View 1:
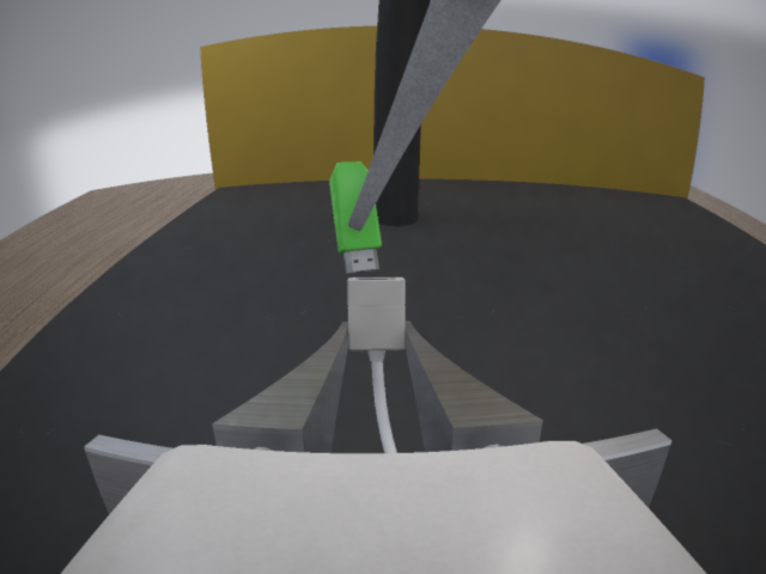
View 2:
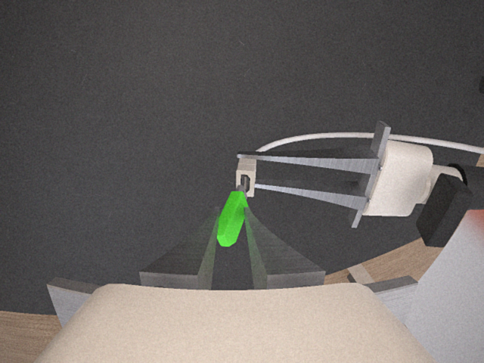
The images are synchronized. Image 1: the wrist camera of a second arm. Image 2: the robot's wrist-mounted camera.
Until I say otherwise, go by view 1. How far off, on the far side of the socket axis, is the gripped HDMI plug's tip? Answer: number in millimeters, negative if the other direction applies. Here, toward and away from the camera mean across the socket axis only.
+1
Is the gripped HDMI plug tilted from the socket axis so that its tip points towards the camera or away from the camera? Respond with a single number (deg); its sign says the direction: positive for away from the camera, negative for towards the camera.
-10
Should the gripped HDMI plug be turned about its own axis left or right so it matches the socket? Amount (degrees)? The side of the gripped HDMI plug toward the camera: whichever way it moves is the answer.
16° left
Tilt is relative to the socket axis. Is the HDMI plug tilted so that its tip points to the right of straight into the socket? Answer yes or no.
yes
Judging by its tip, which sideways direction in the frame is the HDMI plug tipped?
Right
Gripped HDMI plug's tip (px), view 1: [363, 271]
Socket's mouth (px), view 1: [375, 278]
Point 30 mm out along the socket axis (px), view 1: [375, 207]
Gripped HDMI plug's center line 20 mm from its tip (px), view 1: [356, 225]
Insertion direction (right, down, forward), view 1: [0.01, 0.99, 0.11]
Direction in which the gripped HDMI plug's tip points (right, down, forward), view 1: [0.15, 0.99, -0.06]
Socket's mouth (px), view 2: [245, 183]
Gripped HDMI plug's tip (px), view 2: [243, 191]
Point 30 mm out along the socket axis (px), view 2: [241, 208]
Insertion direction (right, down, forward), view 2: [0.10, -0.53, 0.84]
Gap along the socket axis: 3 mm
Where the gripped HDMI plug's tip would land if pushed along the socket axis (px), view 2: [243, 189]
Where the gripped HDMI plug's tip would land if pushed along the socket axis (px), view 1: [363, 278]
